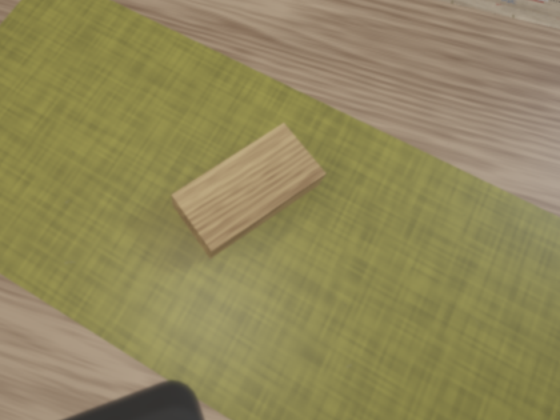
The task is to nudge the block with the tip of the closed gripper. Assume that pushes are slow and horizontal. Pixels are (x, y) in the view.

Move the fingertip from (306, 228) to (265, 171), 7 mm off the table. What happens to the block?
It slides, and turns counterclockwise by about 30° (seen from above).
